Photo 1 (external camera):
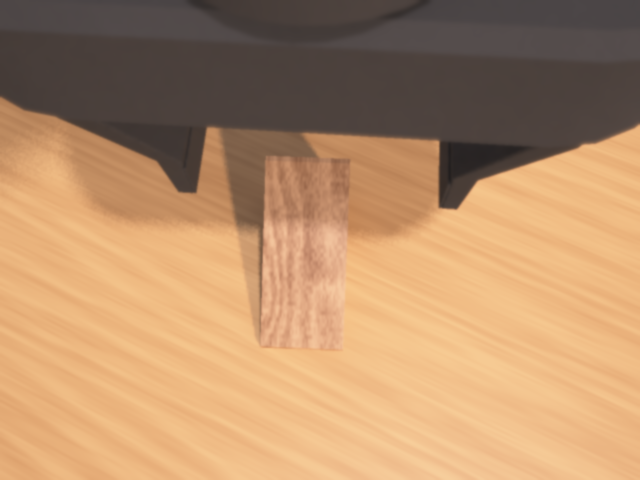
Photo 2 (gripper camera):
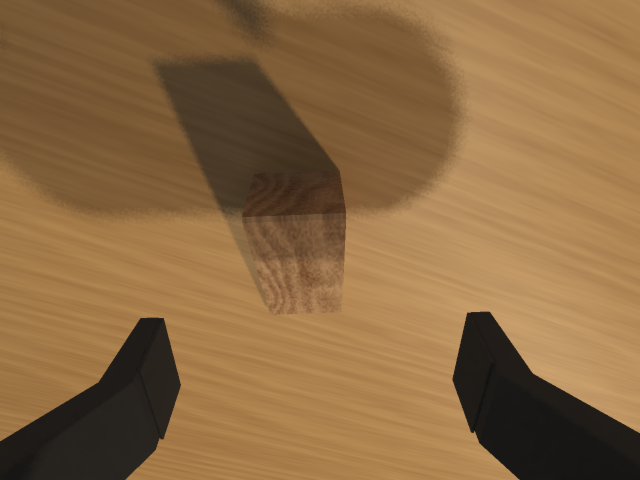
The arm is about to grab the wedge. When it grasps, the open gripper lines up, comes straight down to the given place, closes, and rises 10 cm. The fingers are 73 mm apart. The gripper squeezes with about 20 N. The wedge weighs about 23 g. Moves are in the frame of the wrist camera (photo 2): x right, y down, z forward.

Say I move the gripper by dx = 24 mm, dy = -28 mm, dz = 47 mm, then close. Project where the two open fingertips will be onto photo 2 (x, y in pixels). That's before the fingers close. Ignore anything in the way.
[282, 241] and [481, 238]

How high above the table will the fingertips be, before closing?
13 mm

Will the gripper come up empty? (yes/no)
yes
